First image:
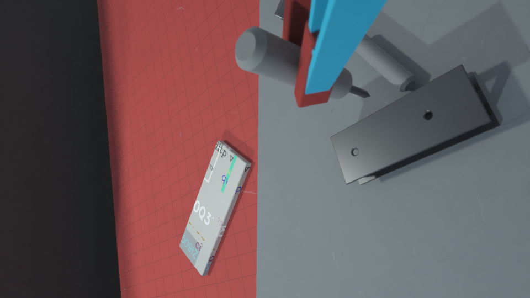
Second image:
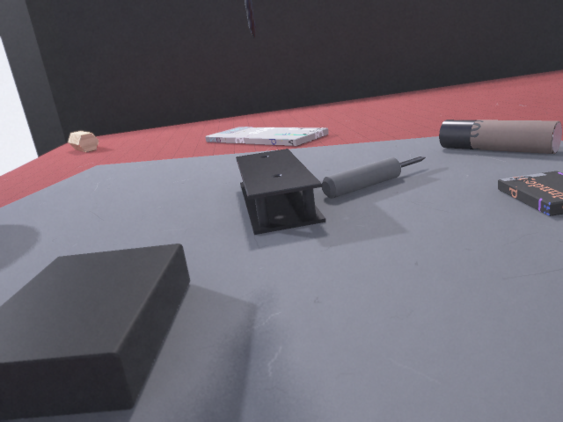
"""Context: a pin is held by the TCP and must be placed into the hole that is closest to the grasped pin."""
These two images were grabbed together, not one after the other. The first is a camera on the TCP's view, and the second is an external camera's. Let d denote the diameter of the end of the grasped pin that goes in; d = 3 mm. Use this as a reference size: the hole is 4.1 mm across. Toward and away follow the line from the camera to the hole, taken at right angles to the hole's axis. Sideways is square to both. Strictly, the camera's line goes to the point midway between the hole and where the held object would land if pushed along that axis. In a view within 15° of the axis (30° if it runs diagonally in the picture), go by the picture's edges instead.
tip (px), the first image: (369, 96)
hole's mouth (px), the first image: (427, 115)
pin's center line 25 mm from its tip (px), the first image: (337, 83)
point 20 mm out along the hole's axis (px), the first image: (411, 109)
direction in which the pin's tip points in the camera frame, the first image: [0.66, 0.07, 0.75]
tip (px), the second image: (254, 38)
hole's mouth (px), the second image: (276, 175)
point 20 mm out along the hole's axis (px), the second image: (270, 134)
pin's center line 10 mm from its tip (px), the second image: (250, 13)
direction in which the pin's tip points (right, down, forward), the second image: [0.15, 0.92, 0.36]
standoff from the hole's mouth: 61.8 mm
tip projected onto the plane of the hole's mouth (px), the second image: (273, 176)
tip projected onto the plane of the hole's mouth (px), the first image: (429, 118)
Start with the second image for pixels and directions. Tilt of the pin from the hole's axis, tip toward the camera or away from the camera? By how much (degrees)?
3 degrees away
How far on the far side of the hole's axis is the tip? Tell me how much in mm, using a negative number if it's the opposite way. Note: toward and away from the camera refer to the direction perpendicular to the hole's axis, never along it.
-0.1
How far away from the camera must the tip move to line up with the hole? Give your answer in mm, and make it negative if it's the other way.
0.1
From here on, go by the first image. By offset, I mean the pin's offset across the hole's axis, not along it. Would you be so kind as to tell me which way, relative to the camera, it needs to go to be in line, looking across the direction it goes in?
Away from the camera
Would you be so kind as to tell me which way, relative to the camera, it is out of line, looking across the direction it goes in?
Toward the camera
